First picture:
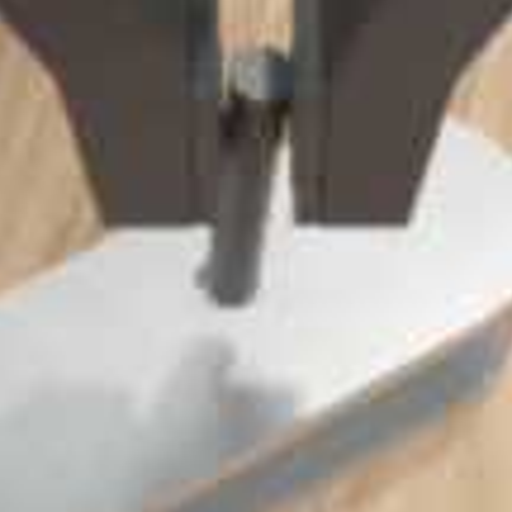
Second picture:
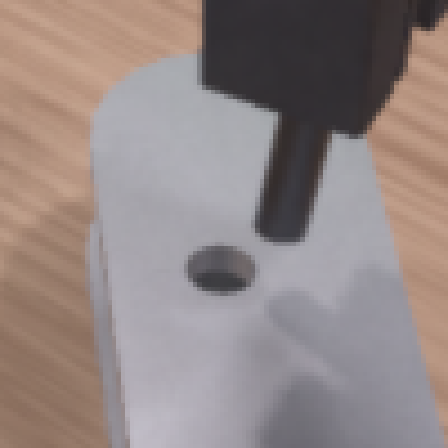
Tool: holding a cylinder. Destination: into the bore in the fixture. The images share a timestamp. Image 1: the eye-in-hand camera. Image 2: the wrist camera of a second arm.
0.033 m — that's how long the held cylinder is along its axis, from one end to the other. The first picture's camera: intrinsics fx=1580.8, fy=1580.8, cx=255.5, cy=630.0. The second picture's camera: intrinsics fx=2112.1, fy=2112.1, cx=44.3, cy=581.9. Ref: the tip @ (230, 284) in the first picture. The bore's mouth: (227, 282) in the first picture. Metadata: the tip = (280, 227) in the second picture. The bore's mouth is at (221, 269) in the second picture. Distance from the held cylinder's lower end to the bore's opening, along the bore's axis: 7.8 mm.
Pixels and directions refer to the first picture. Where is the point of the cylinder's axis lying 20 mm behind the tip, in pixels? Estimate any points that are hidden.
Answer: (247, 167)

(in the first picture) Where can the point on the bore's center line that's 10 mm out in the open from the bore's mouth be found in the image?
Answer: (225, 225)

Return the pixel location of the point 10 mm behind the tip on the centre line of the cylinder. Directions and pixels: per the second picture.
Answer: (300, 144)

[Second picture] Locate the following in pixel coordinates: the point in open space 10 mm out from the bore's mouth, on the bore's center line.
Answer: (228, 194)

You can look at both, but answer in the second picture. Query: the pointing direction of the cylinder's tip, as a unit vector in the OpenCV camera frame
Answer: [-0.10, 0.66, 0.75]

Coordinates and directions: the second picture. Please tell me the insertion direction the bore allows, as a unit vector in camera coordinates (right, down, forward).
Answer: [0.00, 0.62, 0.79]

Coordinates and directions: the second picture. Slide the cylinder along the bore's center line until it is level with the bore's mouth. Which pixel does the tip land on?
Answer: (273, 285)

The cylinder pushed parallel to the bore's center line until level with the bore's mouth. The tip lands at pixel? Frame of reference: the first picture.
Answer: (231, 327)

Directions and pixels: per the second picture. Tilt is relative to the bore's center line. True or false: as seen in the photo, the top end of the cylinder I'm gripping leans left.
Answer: False

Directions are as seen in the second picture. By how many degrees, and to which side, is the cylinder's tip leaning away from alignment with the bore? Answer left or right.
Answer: 5 degrees, left

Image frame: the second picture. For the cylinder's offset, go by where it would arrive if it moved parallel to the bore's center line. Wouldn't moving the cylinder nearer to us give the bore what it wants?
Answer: No

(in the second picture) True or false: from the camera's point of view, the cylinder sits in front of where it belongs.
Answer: True

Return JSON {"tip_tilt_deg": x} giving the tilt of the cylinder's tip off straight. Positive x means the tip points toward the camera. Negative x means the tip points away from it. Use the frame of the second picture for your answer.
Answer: {"tip_tilt_deg": 4}

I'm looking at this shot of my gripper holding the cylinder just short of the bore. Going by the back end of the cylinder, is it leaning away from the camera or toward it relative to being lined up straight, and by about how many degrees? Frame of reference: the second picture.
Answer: Away from the camera, 4°

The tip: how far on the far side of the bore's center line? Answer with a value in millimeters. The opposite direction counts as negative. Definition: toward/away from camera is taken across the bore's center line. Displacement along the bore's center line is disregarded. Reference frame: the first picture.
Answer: -5.7
